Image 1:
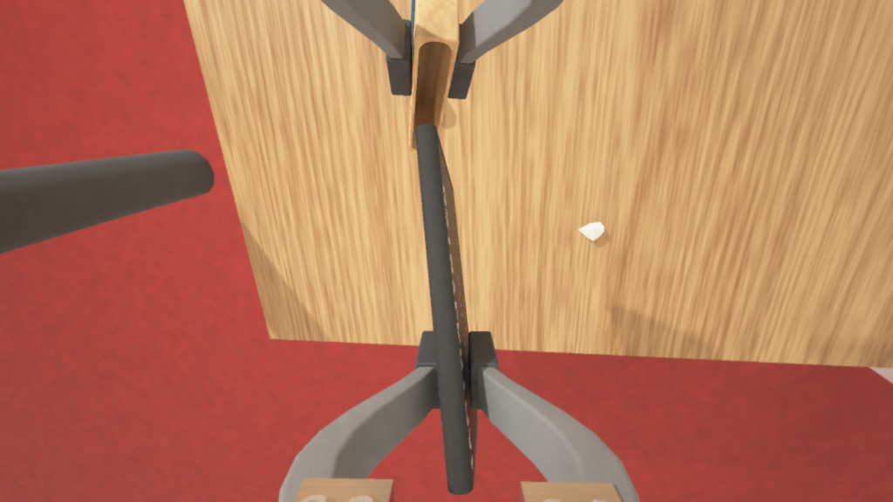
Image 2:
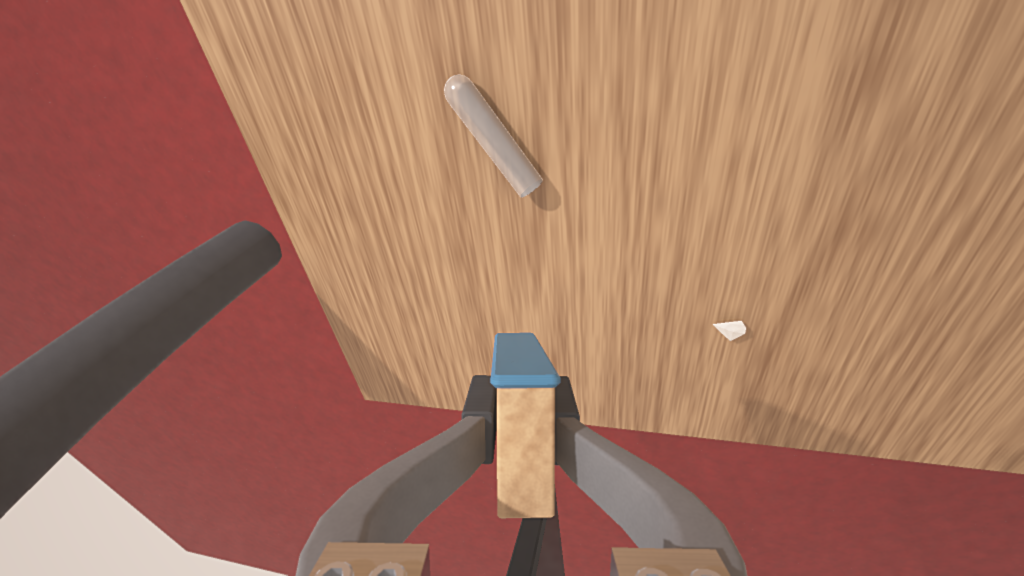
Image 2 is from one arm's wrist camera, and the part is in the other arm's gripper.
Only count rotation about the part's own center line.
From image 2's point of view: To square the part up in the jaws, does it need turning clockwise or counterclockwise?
Counterclockwise
